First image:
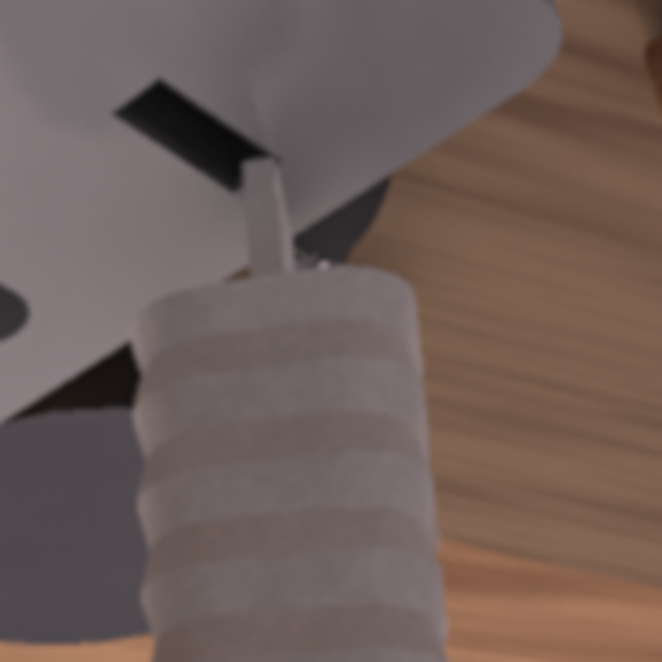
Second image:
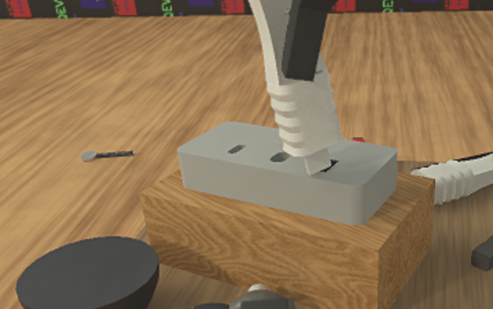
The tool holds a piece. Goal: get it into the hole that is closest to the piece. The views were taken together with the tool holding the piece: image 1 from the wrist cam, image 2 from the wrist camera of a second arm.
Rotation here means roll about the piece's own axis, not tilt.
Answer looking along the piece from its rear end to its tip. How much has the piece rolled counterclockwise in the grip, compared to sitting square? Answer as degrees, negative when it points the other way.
+19
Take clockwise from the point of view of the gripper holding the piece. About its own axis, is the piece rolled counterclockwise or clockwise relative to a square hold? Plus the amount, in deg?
counterclockwise, 19°
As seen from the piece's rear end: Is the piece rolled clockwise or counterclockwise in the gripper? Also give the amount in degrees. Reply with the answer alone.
counterclockwise, 19°
